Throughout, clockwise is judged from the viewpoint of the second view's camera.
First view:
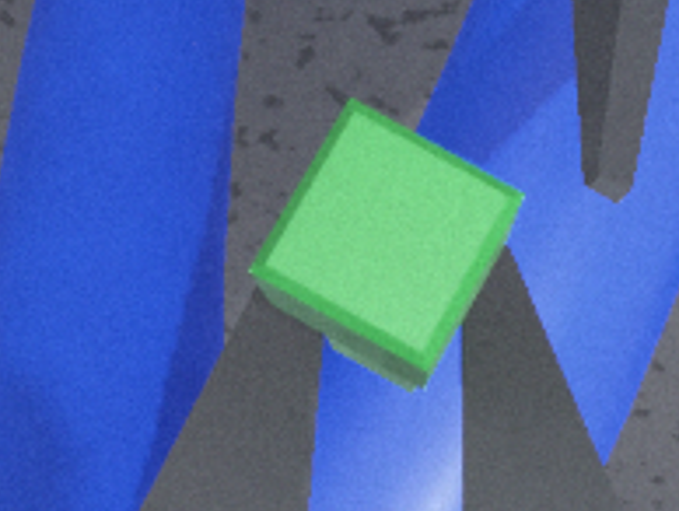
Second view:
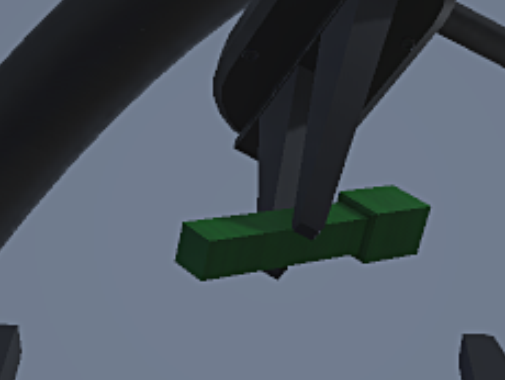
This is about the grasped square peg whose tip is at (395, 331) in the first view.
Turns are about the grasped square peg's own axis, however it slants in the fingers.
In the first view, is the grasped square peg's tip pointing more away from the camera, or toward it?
away
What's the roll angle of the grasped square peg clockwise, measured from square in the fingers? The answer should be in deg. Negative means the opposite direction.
-28.1
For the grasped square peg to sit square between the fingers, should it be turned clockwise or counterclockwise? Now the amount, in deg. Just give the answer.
28.1 degrees clockwise
